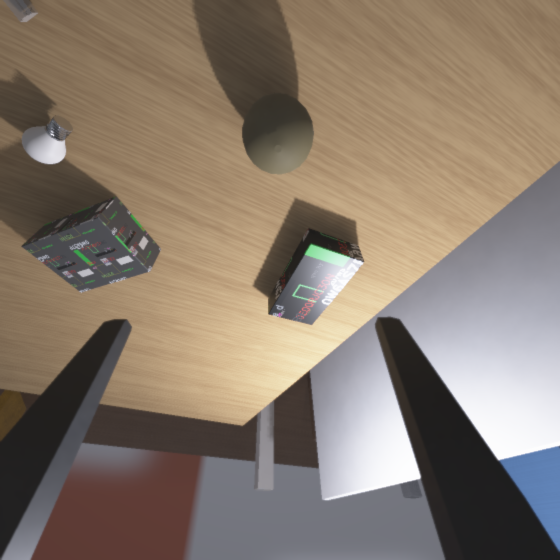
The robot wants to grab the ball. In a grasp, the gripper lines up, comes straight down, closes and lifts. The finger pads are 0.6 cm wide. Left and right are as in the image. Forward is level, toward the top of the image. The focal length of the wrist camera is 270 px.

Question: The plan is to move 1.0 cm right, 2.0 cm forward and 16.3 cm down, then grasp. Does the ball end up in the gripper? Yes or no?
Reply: Yes
